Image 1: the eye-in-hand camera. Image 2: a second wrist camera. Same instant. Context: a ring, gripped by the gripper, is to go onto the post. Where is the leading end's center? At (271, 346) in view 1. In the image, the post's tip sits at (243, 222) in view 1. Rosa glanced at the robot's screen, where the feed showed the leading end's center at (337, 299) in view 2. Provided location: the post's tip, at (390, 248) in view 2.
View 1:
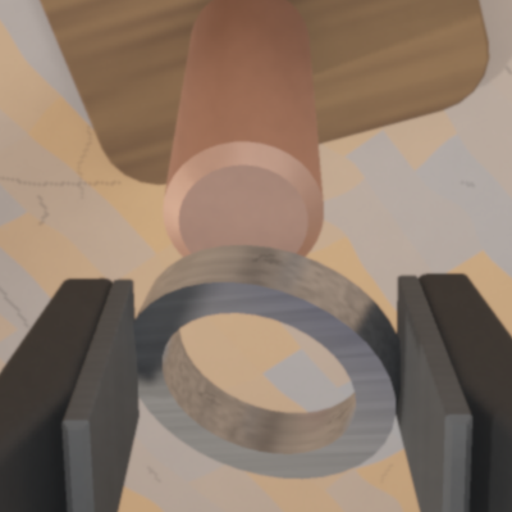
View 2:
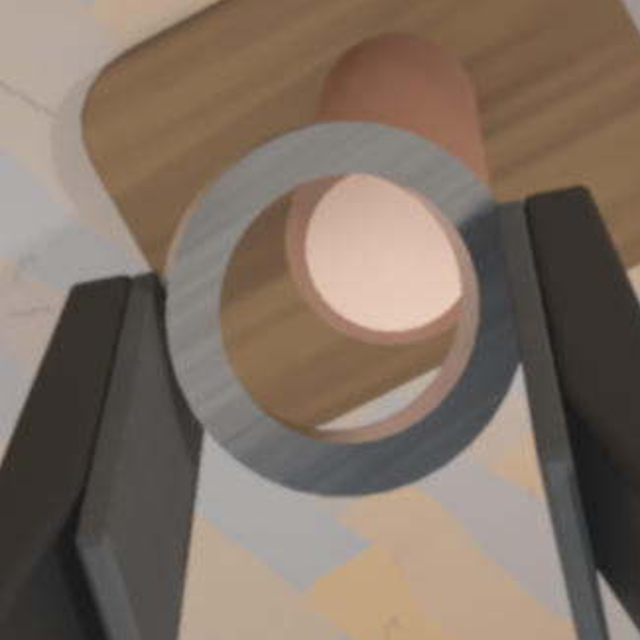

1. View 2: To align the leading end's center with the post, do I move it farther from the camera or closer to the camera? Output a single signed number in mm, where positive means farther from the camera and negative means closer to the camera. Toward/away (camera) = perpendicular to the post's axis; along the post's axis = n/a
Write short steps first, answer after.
View 2: leading end at (337, 299), post at (390, 248)
View 1: leading end at (271, 346), post at (243, 222)
Let g be the gap along the axis, d the offset away from view 2's camera, and s the offset to the right in view 2
s ≈ -4.0 mm
In view 2 it looks 4.1 mm out along the axis: 0.3 g + 0.95 d + 0.04 s = 4.1
In view 1 it looks 12.8 mm out along the axis: 0.51 g - 0.83 d - 0.21 s = 12.8
Solving: g = 20.3 mm, d = -1.9 mm
So: +1.9
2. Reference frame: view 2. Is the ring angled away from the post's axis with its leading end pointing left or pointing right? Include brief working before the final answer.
Leading end at (337, 299)
10 mm back along its center line: (360, 314)
If it were straight, that would be at (331, 343)
The difference has a component of 26.3 px right
At about 13.6 px/mm, that's 26.3 / 13.6 = 1.9 mm
Its rear end leans asin(1.9 / 10) = 11° that way, so its leading end points left
So: left
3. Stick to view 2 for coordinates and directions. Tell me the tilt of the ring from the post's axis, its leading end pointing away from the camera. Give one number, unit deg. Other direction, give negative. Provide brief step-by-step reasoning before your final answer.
Leading end at (337, 299)
10 mm back along its center line: (360, 314)
If it were straight, that would be at (331, 343)
The difference has a component of 30.4 px closer to the camera
At about 13.17 px/mm, that's 30.4 / 13.17 = 2.3 mm
Its rear end leans asin(2.3 / 10) = 13° that way, so its leading end points farther from the camera
So: +13
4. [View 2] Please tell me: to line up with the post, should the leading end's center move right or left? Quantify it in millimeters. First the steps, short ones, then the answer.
Leading end at (337, 299), post at (390, 248)
Gap along the axis ≈ 20.4 mm
Pushed straight on, it lands at (348, 225)
Its miss has a component of 44.2 px left
Scale that way ≈ 11.01 px/mm
Offset = 44.2 / 11.01 = 4.0 mm
So: 4.0 mm right
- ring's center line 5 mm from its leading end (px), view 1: (259, 381)
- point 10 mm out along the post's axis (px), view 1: (241, 268)
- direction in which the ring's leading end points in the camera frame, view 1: [0.25, -0.59, 0.77]
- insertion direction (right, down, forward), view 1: [0.00, -0.46, 0.89]
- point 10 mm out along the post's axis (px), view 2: (388, 284)
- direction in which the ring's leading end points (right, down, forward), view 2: [-0.17, 0.11, 0.98]
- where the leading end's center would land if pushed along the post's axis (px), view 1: (271, 243)
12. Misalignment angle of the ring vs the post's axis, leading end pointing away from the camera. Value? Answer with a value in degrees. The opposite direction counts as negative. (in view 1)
-10
